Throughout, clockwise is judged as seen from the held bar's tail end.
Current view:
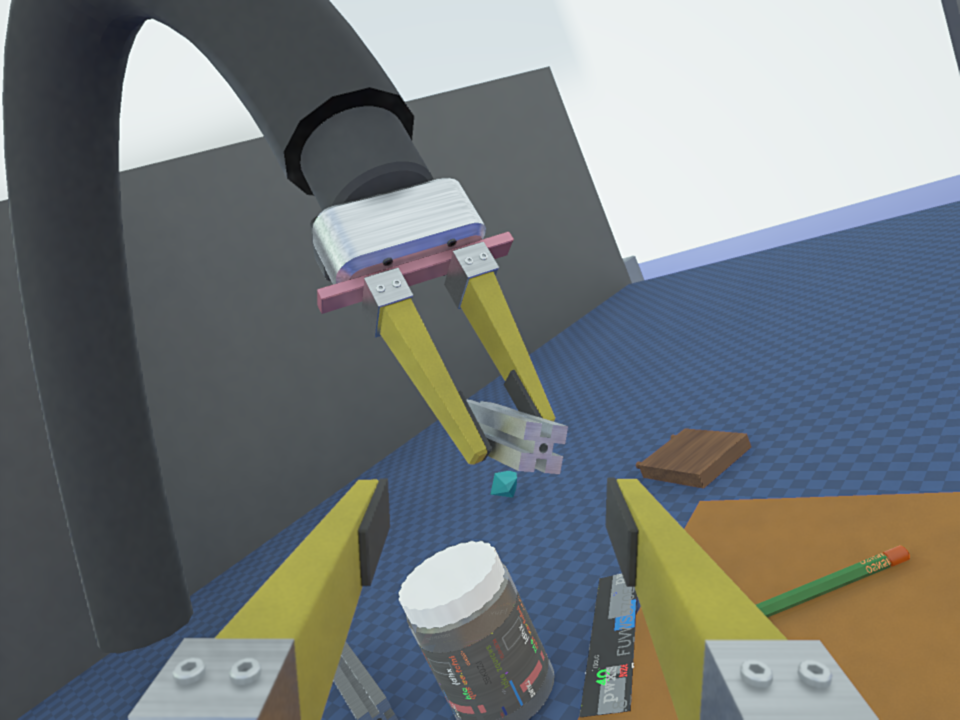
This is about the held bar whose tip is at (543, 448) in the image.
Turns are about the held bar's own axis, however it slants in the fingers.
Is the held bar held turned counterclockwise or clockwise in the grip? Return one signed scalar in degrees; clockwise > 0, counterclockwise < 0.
-27.6
